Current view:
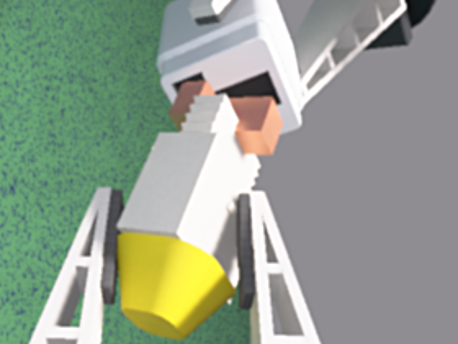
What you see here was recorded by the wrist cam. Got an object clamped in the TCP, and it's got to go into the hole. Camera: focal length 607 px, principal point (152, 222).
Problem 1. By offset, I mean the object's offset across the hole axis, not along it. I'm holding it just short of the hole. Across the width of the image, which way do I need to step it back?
To the left.
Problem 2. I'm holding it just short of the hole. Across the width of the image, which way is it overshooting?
To the right.
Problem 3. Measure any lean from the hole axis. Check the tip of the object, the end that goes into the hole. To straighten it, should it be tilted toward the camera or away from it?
Away from it
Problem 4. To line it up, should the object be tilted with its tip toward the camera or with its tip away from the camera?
Tilt it 17.2° with its tip away from the camera.
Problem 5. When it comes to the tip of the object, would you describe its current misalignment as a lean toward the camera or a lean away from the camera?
Toward
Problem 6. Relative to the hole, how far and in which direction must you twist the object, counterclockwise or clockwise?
Twist it 4.2° counterclockwise.
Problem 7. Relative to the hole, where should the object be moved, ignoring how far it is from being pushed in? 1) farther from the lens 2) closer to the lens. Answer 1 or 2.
1
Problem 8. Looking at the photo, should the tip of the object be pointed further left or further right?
It should be pointed further left.
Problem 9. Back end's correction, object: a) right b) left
a
